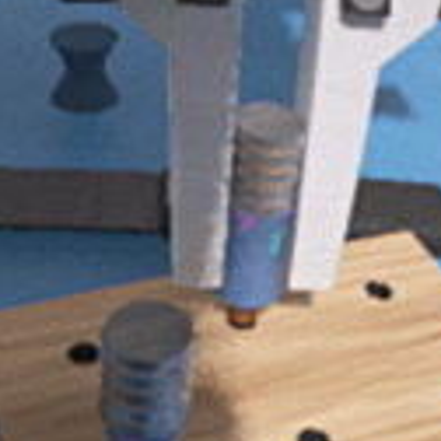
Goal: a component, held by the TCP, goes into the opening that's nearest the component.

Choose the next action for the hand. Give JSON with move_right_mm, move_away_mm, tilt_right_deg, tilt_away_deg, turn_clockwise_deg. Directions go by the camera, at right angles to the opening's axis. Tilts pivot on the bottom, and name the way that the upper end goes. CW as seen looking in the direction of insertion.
{"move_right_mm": 0.1, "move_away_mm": 0.1, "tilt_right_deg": 0, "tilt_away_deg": 0, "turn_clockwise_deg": 0}
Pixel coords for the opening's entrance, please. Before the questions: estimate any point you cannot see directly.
x=241, y=319
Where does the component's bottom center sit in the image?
x=241, y=314
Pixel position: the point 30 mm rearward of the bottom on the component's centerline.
x=264, y=165
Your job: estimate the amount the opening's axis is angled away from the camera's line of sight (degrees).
47.5°
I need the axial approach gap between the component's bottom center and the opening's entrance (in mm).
1.2 mm
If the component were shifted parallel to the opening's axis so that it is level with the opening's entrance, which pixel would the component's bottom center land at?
x=240, y=319
